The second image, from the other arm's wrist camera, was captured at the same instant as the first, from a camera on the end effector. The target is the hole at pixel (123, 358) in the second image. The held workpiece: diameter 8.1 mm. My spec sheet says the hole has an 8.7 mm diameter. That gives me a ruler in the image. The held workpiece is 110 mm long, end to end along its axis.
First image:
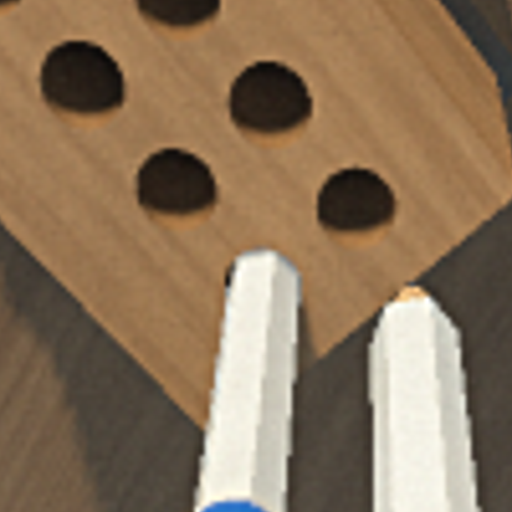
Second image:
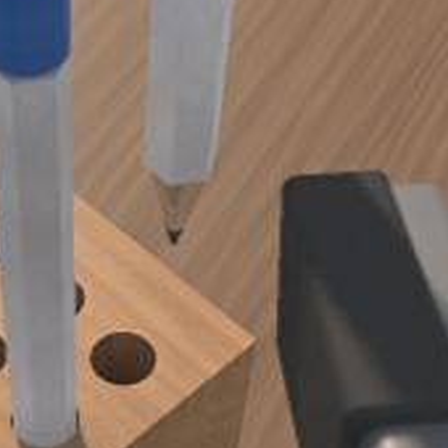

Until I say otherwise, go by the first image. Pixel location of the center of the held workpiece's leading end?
(411, 285)

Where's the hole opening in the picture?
(356, 208)

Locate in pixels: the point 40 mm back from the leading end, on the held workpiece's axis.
(422, 461)

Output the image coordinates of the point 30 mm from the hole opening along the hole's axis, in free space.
(356, 311)

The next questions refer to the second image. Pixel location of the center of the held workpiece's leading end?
(173, 242)

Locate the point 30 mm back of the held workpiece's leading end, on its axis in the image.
(189, 40)

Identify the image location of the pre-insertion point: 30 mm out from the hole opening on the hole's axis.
(128, 201)

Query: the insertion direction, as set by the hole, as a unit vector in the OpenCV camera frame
[-0.04, 0.58, 0.82]

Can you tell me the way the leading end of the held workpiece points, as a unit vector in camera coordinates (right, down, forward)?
[-0.04, 0.58, 0.82]

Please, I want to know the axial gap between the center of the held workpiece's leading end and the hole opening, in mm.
23 mm

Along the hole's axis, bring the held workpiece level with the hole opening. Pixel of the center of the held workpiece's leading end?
(164, 356)

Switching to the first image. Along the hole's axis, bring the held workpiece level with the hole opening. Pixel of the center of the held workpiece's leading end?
(406, 210)

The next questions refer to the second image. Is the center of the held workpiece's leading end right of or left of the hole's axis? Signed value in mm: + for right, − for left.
5

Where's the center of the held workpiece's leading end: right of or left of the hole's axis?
right

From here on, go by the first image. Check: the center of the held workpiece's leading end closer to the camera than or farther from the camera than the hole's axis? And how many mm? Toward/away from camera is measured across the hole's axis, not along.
0 mm
